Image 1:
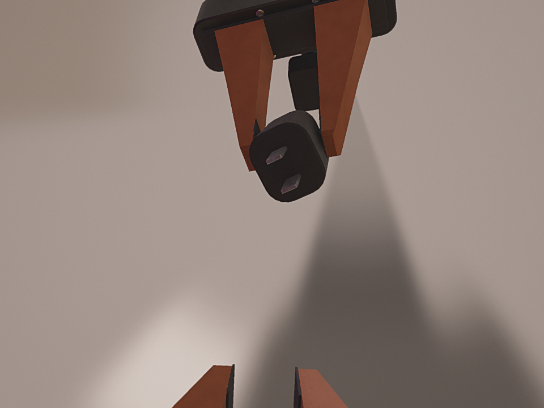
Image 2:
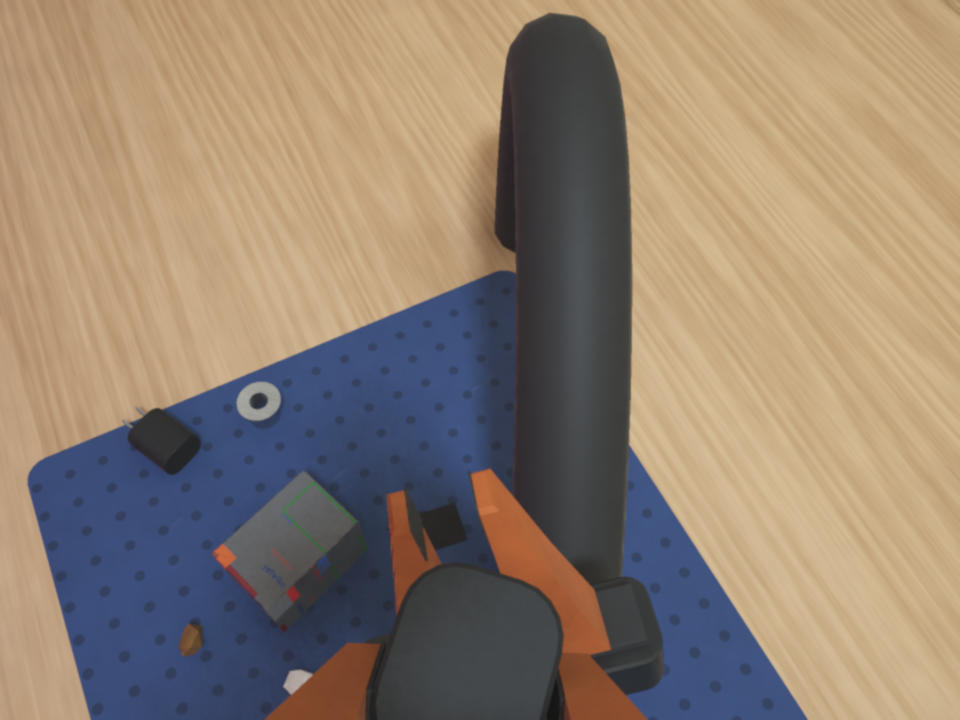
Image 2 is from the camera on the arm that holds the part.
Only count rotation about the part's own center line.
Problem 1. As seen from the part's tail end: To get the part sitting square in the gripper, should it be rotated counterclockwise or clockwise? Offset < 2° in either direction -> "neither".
Counterclockwise

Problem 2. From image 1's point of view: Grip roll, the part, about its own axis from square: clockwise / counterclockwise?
Counterclockwise

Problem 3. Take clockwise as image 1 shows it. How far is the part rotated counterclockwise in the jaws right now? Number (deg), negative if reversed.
15
